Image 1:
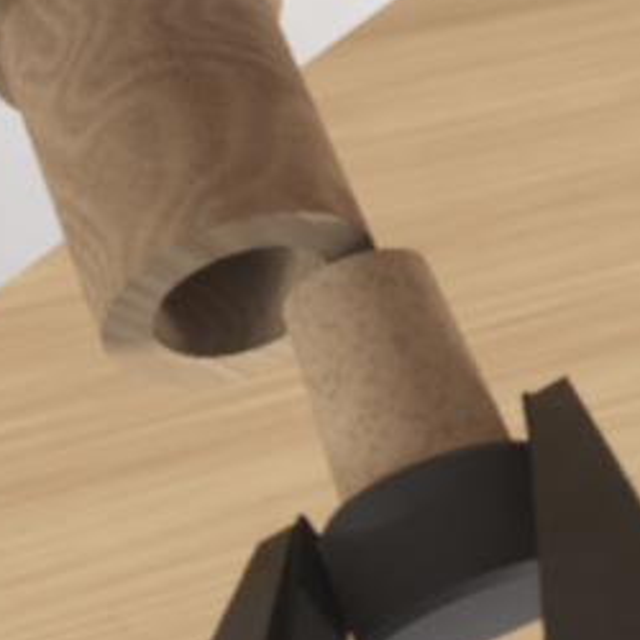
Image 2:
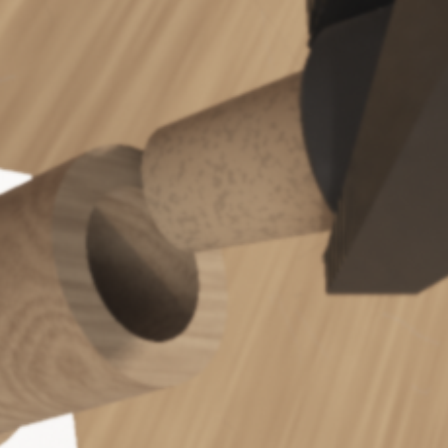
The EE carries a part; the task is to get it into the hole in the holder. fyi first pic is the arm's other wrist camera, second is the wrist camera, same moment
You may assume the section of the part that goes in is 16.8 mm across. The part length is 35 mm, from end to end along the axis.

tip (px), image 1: (355, 288)
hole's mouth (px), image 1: (243, 304)
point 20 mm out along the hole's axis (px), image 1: (314, 482)
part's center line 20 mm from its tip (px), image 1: (428, 475)
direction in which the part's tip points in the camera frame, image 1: [-0.36, -0.90, 0.25]
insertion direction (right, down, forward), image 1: [-0.38, -0.85, 0.37]
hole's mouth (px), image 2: (144, 263)
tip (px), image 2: (181, 188)
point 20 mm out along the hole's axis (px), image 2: (290, 209)
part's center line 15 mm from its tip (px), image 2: (297, 156)
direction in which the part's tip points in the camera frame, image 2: [-0.74, 0.16, 0.65]
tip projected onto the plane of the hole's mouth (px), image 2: (169, 193)
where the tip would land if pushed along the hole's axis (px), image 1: (348, 272)
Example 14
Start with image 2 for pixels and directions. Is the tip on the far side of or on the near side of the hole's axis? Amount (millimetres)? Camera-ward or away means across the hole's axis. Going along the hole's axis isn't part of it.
far side, 8 mm
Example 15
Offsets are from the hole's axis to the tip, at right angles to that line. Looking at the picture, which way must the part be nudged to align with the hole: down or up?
Down
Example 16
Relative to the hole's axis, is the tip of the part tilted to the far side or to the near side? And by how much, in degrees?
near side, 4 deg
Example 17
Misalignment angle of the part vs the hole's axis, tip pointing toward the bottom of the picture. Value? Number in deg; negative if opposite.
-6
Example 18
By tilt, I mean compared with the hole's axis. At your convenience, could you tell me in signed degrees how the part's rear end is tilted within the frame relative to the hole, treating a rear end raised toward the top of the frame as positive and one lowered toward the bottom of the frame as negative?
-6°
